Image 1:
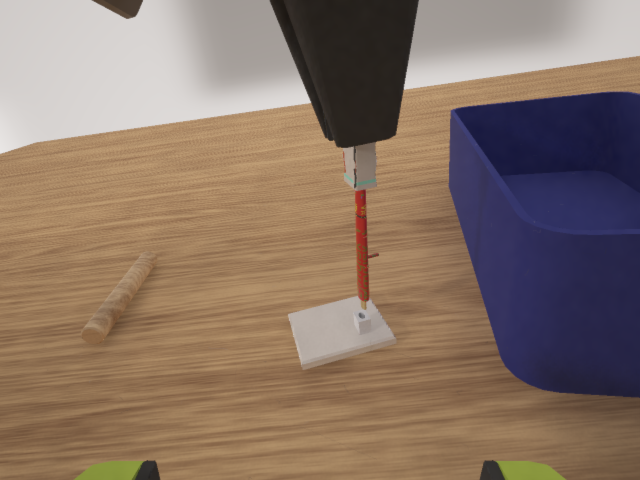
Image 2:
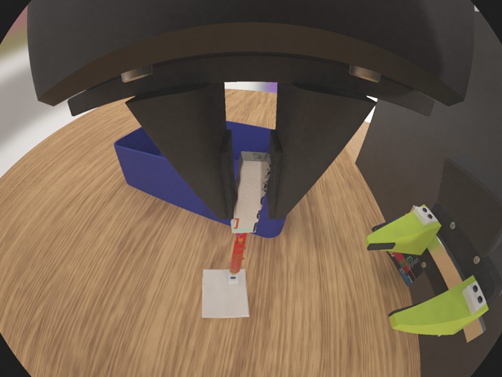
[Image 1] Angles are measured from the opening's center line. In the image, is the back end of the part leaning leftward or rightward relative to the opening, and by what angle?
Rightward, 3°
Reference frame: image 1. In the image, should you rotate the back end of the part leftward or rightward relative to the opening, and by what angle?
Leftward, 3°
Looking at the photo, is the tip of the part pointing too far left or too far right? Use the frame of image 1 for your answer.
It's pointing too far left.
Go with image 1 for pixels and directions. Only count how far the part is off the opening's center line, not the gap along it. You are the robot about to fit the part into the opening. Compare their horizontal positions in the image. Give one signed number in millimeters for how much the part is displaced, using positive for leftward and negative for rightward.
-1.1 mm
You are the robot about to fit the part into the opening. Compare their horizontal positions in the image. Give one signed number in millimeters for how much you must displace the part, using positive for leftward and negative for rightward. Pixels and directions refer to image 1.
+1.1 mm
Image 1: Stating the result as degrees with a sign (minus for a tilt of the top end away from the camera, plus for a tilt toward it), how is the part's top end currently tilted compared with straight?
+4°
